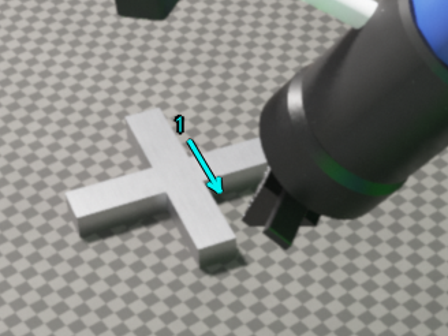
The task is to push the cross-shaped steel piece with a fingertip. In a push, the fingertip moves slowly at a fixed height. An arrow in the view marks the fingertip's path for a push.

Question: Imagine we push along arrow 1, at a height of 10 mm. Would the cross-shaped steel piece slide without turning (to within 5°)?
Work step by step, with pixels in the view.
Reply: The push goes from (189, 141) to (219, 190).
In the view, it goes mostly down.
The center of mass is at (178, 184).
The push's line passes right of the center of mass.
Pushing down, right of the center of mass, turns it clockwise.
Answer: No.
